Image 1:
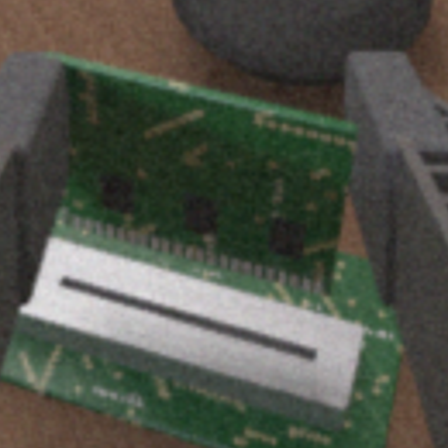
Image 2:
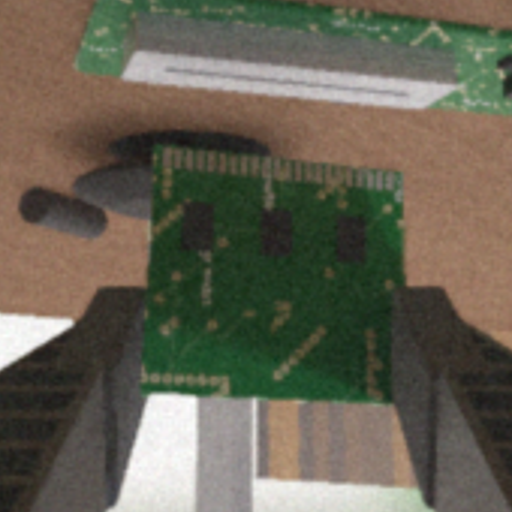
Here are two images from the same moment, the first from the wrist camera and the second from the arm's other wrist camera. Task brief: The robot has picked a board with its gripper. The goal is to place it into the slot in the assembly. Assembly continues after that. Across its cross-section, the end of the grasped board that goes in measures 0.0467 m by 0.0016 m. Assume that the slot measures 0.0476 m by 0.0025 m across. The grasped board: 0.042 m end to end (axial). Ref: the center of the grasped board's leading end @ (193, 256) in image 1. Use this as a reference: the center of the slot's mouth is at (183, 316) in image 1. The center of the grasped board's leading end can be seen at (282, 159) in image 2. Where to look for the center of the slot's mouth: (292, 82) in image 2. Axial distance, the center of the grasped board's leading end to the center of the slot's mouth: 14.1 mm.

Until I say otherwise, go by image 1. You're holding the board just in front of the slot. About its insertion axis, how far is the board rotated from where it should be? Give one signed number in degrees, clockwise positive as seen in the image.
-2°

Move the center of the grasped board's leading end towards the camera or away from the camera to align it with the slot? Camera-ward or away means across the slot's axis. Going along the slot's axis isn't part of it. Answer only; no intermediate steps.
Towards

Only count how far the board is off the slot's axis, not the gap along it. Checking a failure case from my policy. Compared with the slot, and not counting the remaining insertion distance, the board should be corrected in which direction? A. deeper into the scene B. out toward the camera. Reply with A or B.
B

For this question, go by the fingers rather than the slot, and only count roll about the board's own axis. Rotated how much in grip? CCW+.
-16°

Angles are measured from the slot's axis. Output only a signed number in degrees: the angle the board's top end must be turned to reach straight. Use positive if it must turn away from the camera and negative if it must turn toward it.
5
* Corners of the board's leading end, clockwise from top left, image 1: (68, 218), (328, 288), (326, 297), (65, 226)
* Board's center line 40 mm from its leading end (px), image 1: (197, 101)
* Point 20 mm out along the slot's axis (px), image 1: (182, 243)
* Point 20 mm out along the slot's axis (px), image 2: (293, 189)
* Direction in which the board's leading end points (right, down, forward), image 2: [0.02, -0.94, 0.33]
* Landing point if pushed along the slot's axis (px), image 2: (282, 85)
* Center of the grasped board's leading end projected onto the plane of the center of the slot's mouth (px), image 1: (194, 307)
